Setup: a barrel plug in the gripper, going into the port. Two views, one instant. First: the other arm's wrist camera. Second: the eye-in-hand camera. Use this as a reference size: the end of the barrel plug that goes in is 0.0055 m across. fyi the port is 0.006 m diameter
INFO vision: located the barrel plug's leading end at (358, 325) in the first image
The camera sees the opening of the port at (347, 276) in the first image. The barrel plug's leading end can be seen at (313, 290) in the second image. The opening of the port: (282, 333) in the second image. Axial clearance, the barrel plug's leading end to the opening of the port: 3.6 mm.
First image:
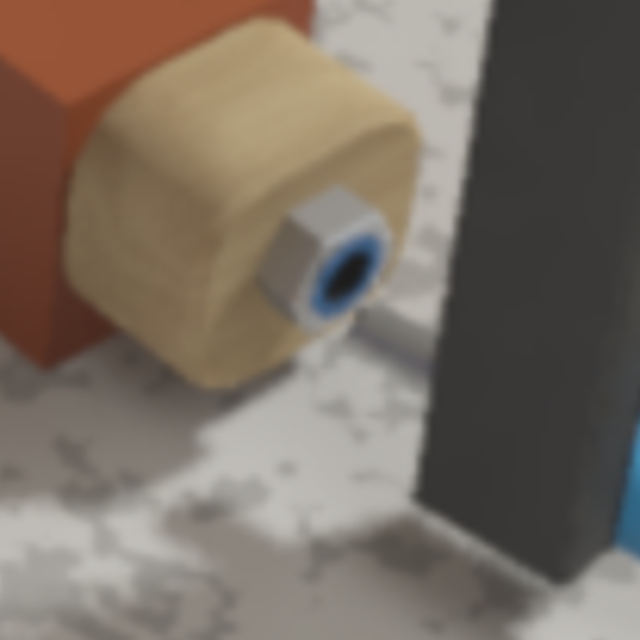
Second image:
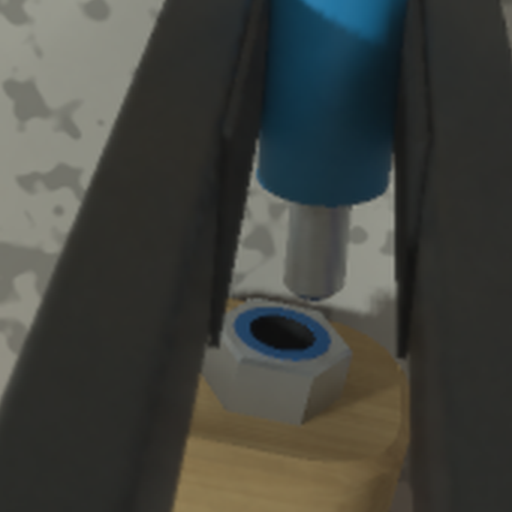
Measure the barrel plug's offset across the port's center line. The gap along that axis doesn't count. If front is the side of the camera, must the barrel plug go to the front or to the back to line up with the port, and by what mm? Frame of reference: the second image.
To the front, 2.3 mm.
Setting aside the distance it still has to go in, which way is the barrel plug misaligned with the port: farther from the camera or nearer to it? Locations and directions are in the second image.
Farther
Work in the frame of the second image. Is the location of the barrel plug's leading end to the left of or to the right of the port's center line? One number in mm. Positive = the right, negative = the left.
1.7
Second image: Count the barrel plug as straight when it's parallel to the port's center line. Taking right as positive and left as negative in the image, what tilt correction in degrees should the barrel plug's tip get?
-9°
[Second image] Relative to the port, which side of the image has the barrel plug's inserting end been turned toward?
Right
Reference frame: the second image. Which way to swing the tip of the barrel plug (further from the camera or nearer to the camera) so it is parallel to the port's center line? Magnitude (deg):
1 degree nearer
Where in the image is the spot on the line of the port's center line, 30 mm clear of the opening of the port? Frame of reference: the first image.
(604, 464)
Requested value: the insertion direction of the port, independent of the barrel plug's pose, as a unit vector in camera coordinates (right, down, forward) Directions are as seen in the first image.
[-0.62, -0.53, 0.58]
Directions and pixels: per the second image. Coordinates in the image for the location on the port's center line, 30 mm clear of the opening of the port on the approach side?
(362, 23)
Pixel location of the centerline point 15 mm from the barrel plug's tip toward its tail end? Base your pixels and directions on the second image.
(327, 135)
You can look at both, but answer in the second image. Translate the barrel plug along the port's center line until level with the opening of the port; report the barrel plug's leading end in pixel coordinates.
(304, 324)
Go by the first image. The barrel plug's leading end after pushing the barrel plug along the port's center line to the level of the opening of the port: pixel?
(329, 304)
